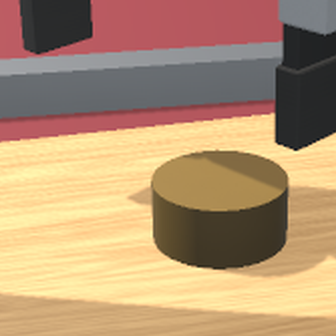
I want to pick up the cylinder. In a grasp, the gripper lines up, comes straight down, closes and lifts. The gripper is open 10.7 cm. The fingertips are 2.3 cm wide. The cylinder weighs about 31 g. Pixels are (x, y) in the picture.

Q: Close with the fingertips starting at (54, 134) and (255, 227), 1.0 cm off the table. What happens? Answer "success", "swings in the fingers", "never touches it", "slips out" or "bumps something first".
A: bumps something first
